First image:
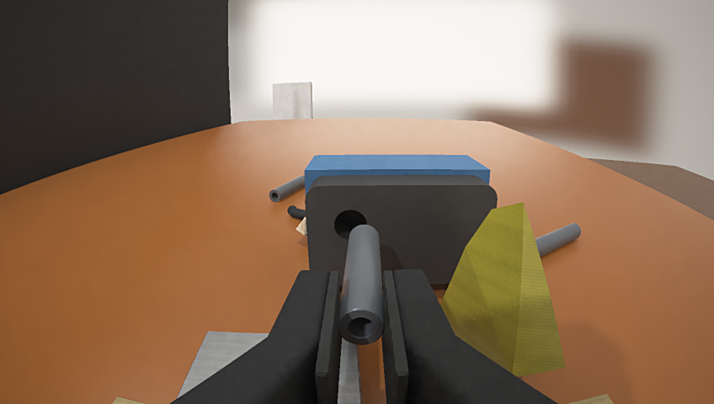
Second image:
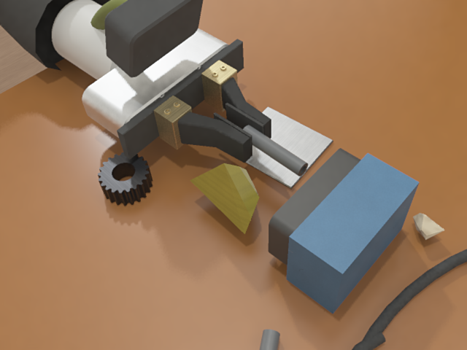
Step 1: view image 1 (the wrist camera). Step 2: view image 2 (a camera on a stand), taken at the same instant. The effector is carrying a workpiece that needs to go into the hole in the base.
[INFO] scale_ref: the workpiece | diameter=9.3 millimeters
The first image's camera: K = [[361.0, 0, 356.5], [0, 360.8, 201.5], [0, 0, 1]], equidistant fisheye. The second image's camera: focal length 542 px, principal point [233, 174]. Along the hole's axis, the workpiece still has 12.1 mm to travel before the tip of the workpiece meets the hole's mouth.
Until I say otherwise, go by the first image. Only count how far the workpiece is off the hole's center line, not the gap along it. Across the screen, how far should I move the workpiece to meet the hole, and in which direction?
4.4 mm to the left
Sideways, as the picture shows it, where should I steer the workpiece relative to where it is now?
Further left
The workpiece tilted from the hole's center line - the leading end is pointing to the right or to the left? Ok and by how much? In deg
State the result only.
Right, 1 degree
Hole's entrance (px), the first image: [350, 225]
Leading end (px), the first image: [364, 238]
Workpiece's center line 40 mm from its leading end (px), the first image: [361, 312]
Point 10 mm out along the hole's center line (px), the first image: [349, 236]
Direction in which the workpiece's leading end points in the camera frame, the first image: [0.03, -0.29, 0.96]
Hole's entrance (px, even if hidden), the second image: [324, 175]
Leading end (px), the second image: [303, 169]
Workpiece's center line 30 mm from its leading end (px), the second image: [264, 144]
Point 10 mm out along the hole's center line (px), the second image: [310, 167]
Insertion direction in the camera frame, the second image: [0.75, 0.51, -0.43]
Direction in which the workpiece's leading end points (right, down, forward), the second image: [0.73, 0.53, -0.43]
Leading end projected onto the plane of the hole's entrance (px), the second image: [320, 180]
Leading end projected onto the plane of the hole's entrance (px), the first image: [363, 224]
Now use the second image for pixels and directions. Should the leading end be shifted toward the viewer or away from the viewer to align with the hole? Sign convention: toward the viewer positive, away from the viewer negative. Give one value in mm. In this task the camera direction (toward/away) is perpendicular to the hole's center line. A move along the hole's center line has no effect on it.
-2.7
